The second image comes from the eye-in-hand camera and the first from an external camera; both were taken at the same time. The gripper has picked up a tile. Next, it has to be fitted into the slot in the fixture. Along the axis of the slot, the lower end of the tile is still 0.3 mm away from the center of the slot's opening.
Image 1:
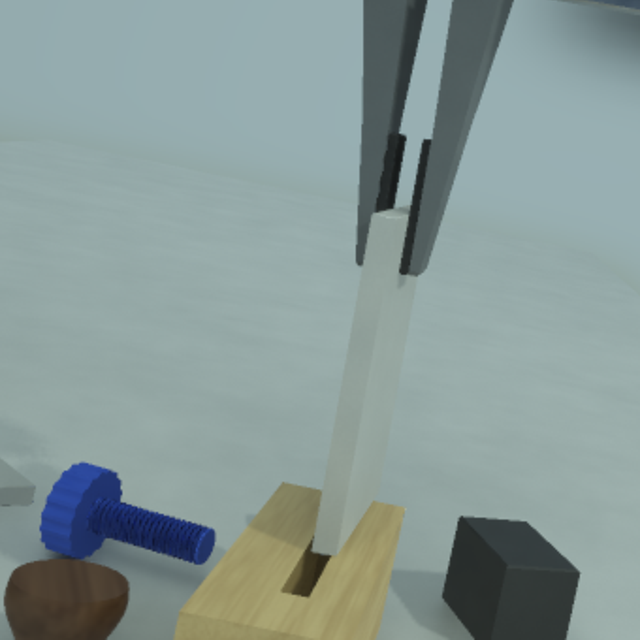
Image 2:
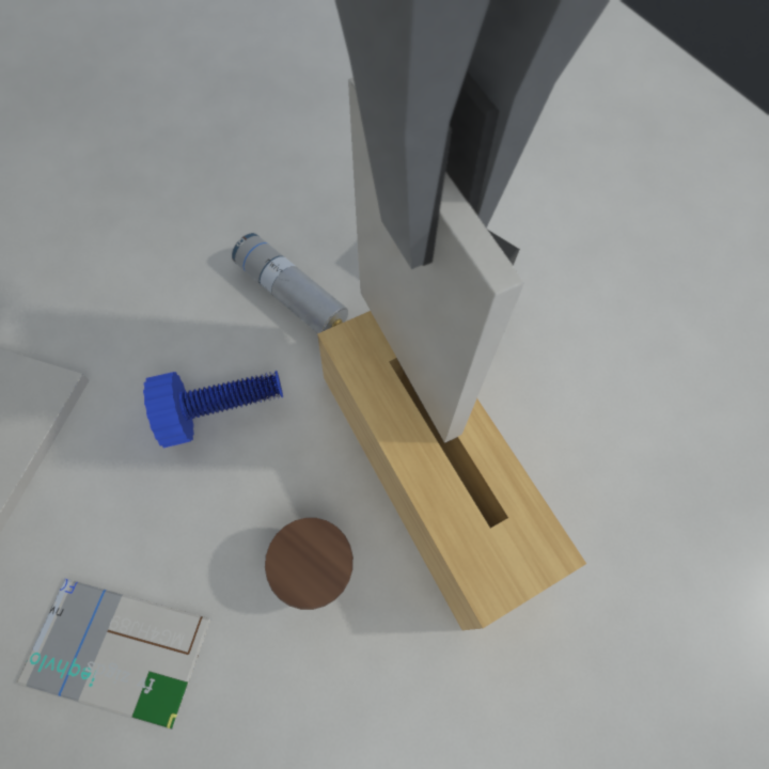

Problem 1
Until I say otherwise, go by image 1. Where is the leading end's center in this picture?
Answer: x=348, y=520
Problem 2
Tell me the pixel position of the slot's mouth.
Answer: x=318, y=551
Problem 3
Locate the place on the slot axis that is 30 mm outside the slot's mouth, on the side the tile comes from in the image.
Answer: x=346, y=423
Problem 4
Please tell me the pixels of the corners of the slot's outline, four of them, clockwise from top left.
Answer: x=327, y=513, x=351, y=518, x=308, y=597, x=279, y=591
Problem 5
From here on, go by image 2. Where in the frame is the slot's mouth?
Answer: x=445, y=435
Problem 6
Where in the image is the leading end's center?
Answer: x=408, y=359
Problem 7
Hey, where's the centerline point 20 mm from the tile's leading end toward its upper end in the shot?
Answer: x=411, y=327
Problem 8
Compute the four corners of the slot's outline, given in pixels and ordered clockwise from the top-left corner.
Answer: x=388, y=361, x=405, y=353, x=508, y=517, x=490, y=528
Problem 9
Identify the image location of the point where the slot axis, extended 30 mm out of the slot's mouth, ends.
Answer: x=461, y=393
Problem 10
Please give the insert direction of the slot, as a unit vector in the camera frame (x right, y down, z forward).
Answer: [-0.03, 0.43, 0.90]
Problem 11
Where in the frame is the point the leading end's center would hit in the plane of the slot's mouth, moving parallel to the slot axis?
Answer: x=408, y=360
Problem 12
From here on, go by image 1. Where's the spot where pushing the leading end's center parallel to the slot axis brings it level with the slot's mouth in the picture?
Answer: x=347, y=521
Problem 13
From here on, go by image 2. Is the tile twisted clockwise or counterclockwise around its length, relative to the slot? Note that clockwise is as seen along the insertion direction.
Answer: clockwise
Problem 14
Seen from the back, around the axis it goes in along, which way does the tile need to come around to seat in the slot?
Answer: Counterclockwise
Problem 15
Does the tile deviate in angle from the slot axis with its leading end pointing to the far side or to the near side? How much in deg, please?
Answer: far side, 1°
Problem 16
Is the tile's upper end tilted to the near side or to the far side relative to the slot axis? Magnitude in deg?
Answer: near side, 1°
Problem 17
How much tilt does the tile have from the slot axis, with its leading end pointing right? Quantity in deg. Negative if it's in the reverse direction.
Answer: 1
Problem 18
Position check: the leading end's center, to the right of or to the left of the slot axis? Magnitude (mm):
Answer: left, 16.3 mm
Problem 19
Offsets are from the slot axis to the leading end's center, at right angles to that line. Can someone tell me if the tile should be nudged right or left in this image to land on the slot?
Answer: It should be nudged right.
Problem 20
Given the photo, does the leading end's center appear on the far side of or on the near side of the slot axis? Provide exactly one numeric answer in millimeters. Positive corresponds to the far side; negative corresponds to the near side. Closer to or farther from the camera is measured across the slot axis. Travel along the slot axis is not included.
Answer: 20.7
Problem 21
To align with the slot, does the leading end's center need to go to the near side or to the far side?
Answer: near side
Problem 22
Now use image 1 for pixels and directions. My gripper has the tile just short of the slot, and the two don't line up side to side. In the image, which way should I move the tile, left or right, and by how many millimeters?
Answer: Left, 5.1 mm
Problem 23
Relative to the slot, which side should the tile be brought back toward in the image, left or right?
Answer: Left
